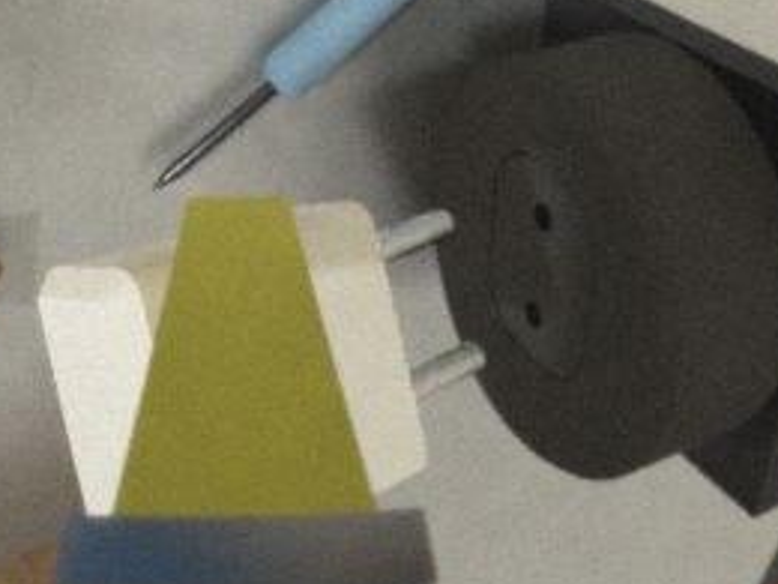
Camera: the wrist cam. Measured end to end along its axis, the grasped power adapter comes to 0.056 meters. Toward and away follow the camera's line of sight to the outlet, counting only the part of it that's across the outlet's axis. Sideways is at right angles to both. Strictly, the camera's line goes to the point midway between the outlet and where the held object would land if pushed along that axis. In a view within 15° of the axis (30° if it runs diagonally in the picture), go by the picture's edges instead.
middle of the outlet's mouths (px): [538, 267]
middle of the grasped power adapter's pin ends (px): [458, 290]
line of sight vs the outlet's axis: 62°
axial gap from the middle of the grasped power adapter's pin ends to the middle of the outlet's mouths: 25 mm
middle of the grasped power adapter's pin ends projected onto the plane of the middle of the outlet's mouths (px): [616, 242]

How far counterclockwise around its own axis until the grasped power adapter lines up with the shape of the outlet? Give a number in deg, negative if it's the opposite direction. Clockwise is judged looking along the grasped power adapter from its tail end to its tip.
-28

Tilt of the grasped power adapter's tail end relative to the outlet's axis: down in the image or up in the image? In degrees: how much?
down, 7°

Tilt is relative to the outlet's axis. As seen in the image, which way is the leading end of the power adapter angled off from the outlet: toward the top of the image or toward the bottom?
top

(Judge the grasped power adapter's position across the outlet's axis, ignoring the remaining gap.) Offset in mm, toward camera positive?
24 mm

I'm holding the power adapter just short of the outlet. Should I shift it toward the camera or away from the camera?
I should shift it away from the camera.

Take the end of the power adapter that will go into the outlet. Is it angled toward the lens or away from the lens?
Away from the lens

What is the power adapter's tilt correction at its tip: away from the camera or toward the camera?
The tip needs 22° toward the camera.

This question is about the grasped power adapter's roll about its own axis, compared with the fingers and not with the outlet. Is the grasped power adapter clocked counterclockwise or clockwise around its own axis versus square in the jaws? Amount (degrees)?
counterclockwise, 26°

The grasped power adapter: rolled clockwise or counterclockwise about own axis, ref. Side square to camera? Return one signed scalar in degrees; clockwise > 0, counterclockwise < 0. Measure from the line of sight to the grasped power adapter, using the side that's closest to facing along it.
+17
